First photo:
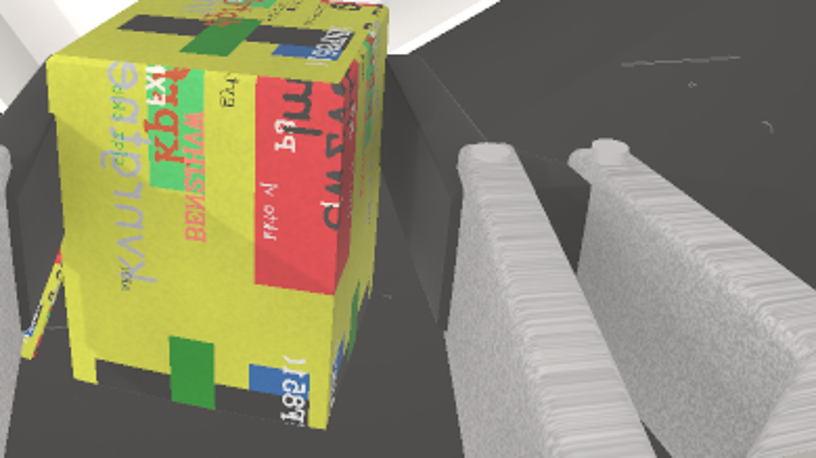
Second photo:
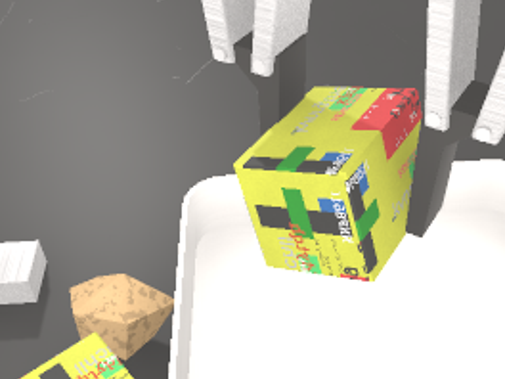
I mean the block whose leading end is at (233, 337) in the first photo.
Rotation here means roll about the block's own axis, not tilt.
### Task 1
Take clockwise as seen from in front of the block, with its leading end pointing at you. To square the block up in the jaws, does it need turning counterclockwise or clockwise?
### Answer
Clockwise
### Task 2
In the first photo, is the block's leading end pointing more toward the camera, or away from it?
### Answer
Away
